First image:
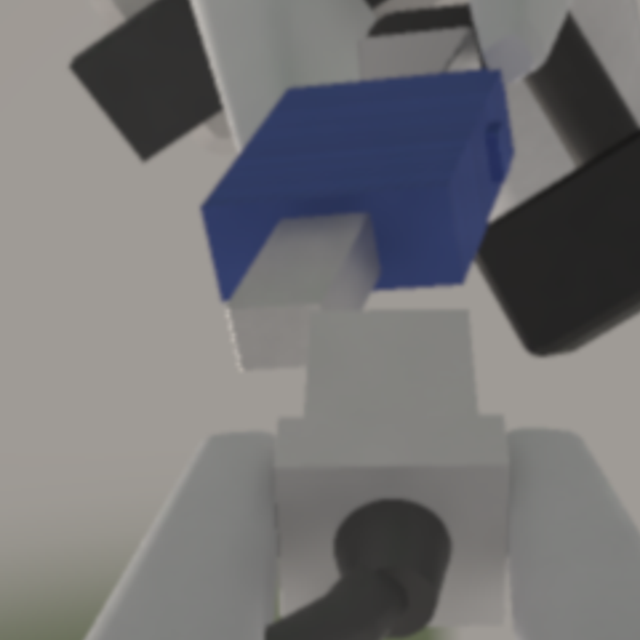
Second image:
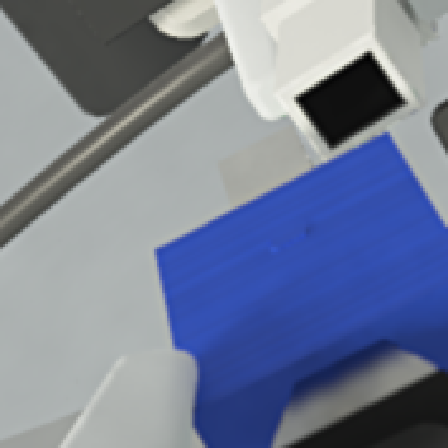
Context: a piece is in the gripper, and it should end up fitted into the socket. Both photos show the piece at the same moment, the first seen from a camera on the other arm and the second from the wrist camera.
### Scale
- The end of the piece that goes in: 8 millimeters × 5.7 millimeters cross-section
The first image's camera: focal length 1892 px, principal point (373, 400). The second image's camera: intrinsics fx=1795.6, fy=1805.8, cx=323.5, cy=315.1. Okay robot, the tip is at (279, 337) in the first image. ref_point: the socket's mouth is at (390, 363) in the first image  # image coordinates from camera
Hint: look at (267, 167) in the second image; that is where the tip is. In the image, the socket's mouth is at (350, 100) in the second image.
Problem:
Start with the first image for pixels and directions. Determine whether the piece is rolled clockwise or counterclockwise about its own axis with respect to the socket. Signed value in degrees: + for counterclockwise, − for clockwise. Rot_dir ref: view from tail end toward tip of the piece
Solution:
-9.1

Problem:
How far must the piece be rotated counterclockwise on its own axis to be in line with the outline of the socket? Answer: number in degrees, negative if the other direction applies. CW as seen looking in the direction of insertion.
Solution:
9.1

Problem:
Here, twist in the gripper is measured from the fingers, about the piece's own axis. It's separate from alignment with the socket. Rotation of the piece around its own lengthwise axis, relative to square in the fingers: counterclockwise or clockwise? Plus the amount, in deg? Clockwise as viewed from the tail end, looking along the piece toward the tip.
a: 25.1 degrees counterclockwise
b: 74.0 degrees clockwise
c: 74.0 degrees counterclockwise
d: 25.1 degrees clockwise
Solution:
a

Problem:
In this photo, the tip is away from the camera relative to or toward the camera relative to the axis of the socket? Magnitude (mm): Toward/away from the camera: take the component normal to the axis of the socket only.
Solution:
1.7 mm away

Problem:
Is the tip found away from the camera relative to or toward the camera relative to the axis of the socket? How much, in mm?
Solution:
1.7 mm away

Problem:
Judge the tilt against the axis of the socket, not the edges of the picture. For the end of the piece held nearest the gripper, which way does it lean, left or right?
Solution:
right
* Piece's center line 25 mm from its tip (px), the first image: (348, 214)
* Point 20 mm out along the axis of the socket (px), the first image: (389, 252)
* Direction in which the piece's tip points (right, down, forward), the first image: [-0.21, 0.47, -0.86]
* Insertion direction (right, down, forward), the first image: [0.00, 0.49, -0.87]
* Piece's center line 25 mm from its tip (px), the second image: (306, 266)
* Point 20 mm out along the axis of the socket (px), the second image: (351, 194)
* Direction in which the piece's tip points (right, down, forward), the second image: [-0.16, -0.40, 0.90]
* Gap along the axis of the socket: 6.7 mm
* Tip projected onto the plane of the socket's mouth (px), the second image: (269, 137)
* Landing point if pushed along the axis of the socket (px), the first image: (275, 378)
